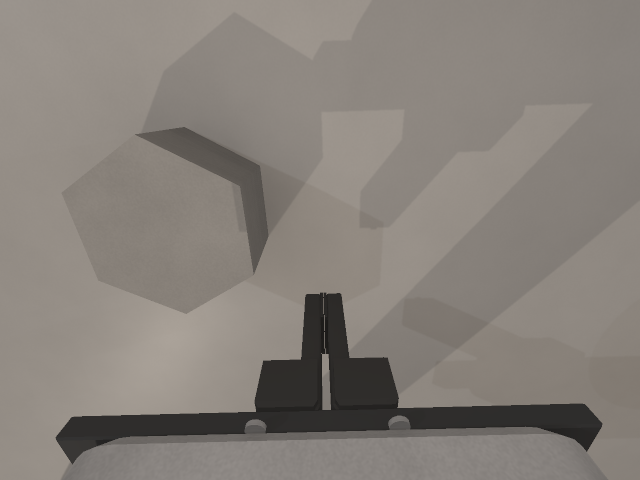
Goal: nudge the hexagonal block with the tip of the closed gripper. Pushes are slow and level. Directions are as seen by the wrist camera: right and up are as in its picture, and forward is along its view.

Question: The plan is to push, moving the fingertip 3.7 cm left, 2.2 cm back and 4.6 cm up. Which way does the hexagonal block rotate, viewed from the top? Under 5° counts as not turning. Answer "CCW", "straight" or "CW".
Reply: CCW

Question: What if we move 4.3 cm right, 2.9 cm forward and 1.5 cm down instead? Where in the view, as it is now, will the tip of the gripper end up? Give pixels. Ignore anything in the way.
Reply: [404, 325]

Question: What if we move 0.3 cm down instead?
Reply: [323, 316]

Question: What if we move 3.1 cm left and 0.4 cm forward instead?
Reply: [252, 307]

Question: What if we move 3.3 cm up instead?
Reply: [323, 233]
